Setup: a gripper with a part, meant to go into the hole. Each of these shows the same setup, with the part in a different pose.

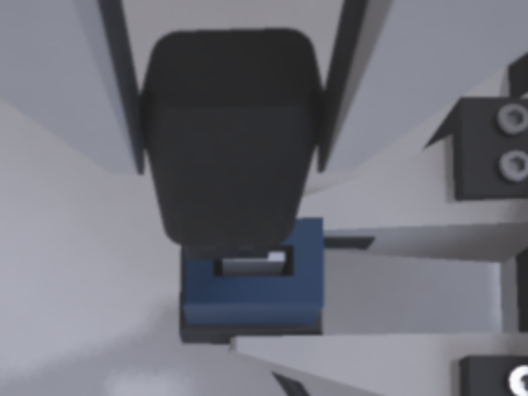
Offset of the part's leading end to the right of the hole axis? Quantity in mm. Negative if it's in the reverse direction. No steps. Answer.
-4.0
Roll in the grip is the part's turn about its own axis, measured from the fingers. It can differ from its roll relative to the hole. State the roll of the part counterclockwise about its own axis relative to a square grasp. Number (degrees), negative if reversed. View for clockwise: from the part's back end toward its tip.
0.0
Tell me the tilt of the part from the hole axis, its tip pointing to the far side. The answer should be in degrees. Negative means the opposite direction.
-0.2
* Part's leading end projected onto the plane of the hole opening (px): x=227, y=260
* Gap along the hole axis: 7.0 mm

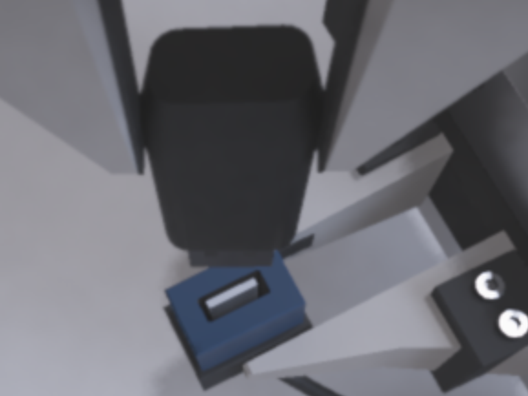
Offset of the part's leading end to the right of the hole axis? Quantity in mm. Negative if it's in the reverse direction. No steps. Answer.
0.5
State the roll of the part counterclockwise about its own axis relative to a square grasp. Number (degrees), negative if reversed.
0.1
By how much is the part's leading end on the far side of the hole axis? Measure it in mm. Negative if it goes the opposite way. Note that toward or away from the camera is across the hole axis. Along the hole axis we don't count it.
-1.6
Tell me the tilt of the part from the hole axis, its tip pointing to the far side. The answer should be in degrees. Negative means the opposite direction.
1.3
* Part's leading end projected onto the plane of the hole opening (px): x=237, y=303
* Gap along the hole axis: 25.3 mm
